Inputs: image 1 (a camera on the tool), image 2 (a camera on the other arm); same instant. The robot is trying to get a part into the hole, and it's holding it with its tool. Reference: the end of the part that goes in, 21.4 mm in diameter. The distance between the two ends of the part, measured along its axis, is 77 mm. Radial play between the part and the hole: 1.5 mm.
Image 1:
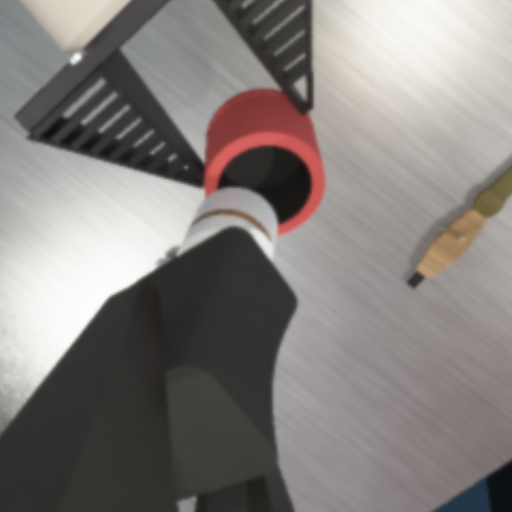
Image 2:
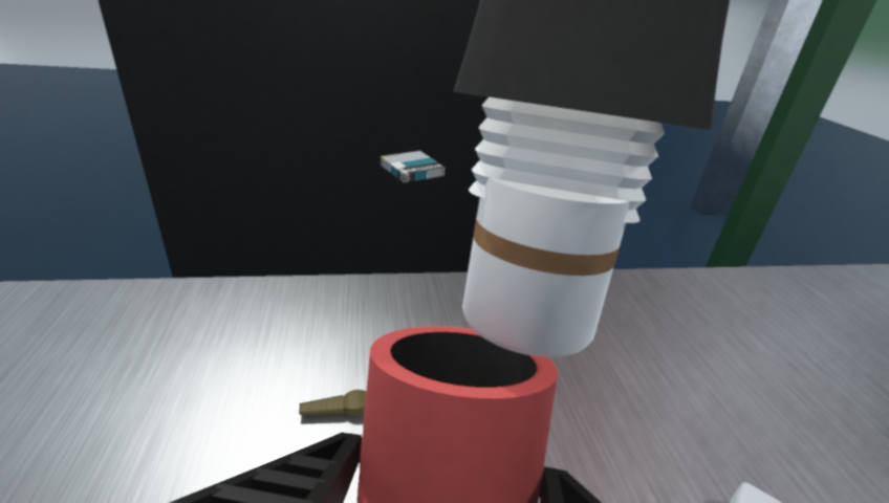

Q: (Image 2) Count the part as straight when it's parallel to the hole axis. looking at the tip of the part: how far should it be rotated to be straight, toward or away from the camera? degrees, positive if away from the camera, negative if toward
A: -12°
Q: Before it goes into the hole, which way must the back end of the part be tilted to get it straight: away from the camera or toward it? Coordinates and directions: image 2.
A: The back end must be tilted 12° away from the camera.
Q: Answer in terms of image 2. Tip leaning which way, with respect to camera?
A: Away from the camera.
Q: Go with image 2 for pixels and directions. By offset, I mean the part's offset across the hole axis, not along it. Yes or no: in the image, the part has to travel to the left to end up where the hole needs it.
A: Yes
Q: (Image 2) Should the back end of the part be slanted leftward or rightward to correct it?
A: It should be slanted leftward.
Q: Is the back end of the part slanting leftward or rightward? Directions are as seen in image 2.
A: It slants rightward.
